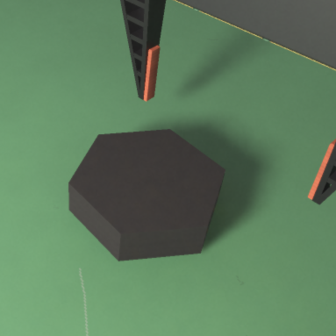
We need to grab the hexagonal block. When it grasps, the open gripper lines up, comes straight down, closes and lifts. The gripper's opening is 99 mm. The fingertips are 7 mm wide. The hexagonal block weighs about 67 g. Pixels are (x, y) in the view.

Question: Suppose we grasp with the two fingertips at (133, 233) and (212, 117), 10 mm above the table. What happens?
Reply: A finger hits the hexagonal block on the way in.
